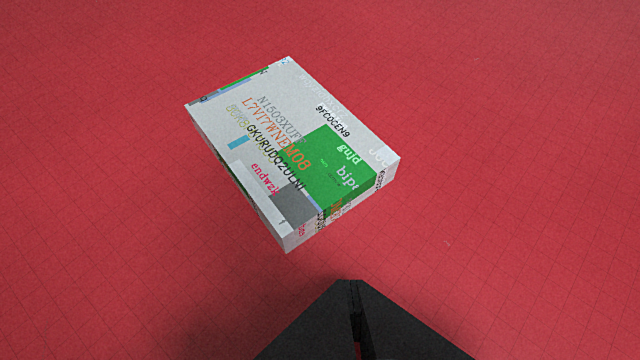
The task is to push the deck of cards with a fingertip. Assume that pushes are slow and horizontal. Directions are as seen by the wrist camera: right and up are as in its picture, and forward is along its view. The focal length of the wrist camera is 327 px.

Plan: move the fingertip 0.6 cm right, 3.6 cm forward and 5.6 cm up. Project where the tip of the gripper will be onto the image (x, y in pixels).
(354, 153)

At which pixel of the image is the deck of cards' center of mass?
(287, 141)

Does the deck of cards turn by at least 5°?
Yes
